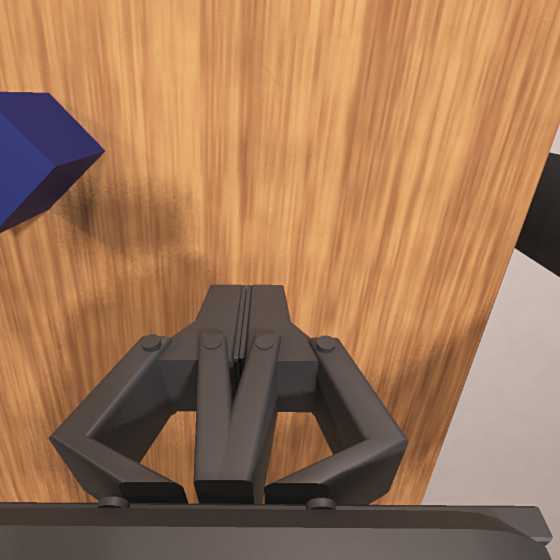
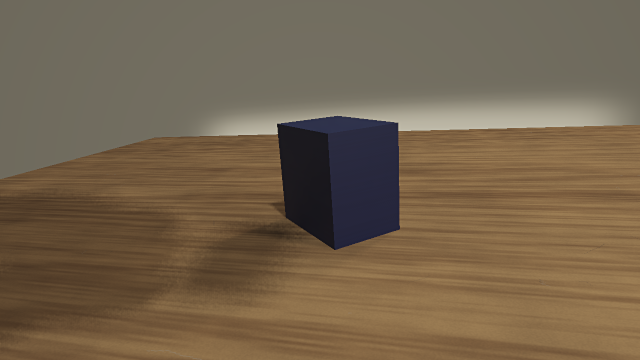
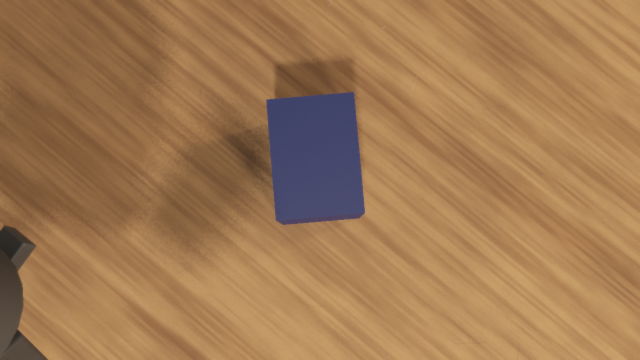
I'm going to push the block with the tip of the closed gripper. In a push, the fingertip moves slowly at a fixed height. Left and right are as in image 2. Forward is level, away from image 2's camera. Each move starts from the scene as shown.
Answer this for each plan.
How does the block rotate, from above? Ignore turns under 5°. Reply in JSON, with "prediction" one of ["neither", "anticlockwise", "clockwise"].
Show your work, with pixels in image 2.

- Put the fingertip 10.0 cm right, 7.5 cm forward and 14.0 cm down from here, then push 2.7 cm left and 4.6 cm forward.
Center of mass: [336, 174]
Path: [449, 235] to [377, 206]
Looking along the push, its line passes 1.3 cm right of the center of mass.
Pushing on the right turns it counterclockwise.
Answer: {"prediction": "anticlockwise"}

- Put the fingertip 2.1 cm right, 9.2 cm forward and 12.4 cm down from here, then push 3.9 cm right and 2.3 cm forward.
Center of mass: [336, 174]
Path: [278, 201] to [354, 184]
Looking along the push, its line passes 2.2 cm right of the center of mass.
Pushing on the right turns it counterclockwise.
Answer: {"prediction": "anticlockwise"}

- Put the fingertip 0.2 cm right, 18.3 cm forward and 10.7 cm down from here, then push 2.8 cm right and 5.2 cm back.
Center of mass: [336, 174]
Path: [262, 138] to [296, 150]
Looking along the push, its line passes 2.1 cm right of the center of mass.
Pushing on the right turns it counterclockwise.
Answer: {"prediction": "anticlockwise"}
